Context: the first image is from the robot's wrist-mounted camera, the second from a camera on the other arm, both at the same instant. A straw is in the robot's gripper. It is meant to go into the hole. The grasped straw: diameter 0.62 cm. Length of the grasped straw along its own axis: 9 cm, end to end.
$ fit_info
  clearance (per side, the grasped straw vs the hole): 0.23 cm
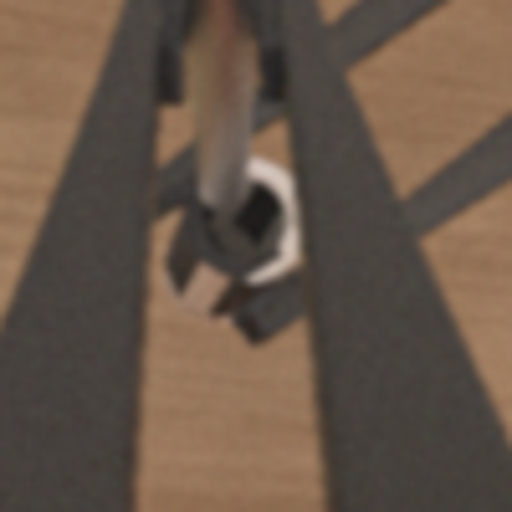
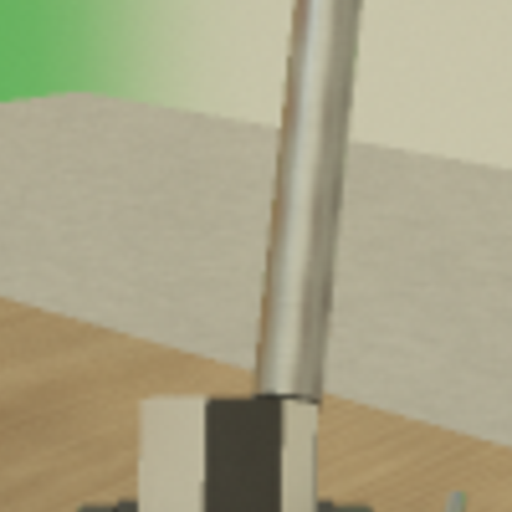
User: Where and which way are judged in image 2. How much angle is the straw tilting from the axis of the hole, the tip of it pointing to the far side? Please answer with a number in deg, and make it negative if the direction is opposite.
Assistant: -4.9
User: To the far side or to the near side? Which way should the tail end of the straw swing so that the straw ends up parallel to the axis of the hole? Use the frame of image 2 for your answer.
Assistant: Near side
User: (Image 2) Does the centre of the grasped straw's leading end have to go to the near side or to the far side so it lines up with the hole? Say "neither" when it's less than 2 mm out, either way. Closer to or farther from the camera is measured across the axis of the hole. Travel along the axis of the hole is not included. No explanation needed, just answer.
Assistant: neither
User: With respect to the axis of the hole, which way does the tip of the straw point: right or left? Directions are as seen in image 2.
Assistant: Left
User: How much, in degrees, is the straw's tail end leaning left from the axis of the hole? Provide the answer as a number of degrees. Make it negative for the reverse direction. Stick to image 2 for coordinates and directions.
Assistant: -4.3
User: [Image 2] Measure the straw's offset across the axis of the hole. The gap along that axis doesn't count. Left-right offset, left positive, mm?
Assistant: -4.9 mm
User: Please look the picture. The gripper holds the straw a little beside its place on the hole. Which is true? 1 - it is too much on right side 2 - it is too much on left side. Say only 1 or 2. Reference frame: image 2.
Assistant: 1
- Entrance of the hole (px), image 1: (246,218)
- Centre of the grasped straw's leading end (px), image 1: (224,185)
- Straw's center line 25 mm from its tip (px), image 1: (222,133)
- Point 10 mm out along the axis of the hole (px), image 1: (256,201)
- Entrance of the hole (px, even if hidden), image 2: (230,404)
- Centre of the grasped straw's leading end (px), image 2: (286,400)
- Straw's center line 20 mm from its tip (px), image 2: (309,178)
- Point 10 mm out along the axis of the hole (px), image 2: (233,290)
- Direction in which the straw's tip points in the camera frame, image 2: [-0.11, 0.98, -0.14]
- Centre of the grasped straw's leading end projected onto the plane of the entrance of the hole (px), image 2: (286,405)
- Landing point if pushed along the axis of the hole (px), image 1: (223,186)
